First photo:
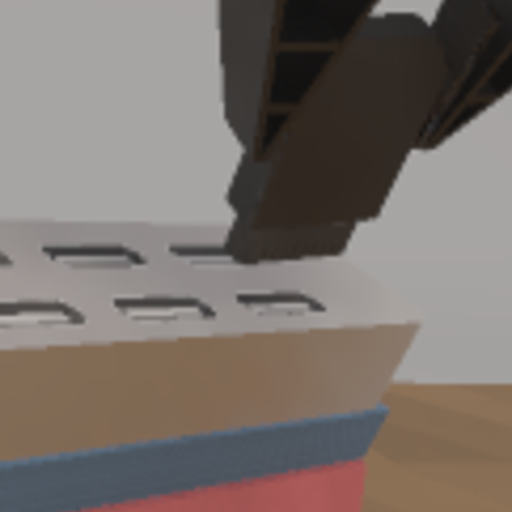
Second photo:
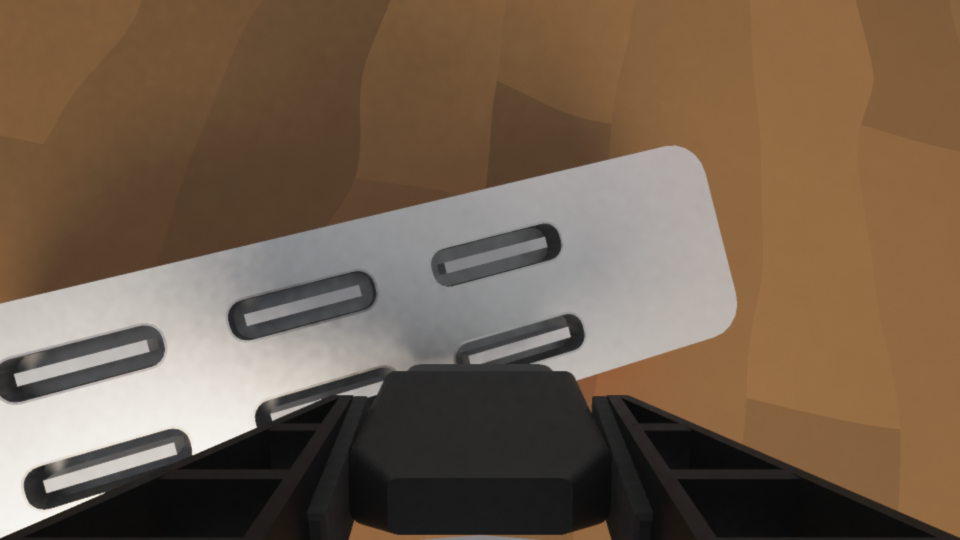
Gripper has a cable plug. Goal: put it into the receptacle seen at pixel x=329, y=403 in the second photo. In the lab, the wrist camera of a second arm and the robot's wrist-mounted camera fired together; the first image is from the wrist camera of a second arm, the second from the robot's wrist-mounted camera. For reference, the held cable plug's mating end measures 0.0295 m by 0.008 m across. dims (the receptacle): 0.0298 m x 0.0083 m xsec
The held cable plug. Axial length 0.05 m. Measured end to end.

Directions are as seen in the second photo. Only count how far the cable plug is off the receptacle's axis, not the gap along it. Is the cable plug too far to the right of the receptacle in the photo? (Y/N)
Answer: Y

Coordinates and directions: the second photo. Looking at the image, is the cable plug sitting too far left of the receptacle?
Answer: No

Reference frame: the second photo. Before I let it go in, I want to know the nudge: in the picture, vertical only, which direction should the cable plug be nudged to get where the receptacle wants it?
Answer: Down

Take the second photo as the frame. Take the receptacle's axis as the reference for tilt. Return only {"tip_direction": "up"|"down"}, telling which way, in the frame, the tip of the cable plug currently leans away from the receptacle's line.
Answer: {"tip_direction": "up"}

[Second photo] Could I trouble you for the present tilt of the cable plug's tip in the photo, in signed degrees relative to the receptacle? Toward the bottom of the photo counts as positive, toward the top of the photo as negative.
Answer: -10°

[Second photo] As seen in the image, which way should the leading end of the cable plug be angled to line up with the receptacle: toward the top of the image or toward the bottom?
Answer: bottom

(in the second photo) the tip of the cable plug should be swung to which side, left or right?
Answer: left

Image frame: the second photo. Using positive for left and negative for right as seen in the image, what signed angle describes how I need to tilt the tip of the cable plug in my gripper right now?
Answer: 13°

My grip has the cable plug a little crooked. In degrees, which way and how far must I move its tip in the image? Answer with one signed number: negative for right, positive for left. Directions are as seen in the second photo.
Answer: 13°

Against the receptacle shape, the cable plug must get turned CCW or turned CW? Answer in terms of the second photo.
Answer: CCW

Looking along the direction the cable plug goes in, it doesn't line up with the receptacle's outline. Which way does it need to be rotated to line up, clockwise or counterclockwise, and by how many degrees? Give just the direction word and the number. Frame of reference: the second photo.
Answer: counterclockwise 14
